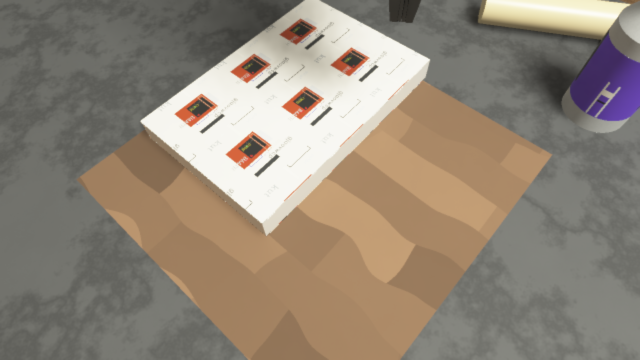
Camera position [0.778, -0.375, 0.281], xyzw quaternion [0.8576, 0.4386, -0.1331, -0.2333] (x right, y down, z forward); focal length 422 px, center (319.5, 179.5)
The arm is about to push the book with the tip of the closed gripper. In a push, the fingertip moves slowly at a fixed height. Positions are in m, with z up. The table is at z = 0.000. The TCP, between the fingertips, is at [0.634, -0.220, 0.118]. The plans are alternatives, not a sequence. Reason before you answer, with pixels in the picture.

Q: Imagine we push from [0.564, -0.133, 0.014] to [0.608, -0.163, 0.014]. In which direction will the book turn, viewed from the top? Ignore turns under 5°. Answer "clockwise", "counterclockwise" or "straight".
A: Center of mass: [291, 98]
Path: [406, 36] to [414, 79]
Looking along the push, its line passes 0.105 m left of the center of mass.
Pushing on the left turns it clockwise.
Answer: clockwise

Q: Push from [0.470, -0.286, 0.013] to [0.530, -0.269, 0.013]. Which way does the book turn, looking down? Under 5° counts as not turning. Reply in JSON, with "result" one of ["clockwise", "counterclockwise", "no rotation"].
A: Center of mass: [291, 98]
Path: [211, 50] to [261, 80]
Looking along the push, its line passes 0.001 m right of the center of mass.
That leaves almost no lever to turn it.
Answer: {"result": "no rotation"}

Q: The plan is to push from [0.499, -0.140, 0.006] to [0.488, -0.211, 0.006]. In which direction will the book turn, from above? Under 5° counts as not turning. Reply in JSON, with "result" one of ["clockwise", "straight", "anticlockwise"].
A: Center of mass: [291, 98]
Path: [355, 10] to [291, 33]
Looking along the push, its line passes 0.080 m right of the center of mass.
Pushing on the right turns it counterclockwise.
Answer: {"result": "anticlockwise"}

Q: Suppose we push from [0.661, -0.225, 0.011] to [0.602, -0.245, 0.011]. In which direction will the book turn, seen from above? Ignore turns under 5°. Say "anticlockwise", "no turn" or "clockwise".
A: Center of mass: [291, 98]
Path: [399, 157] to [332, 120]
The line of the push goes through the center of mass.
That leaves almost no lever to turn it.
Answer: no turn
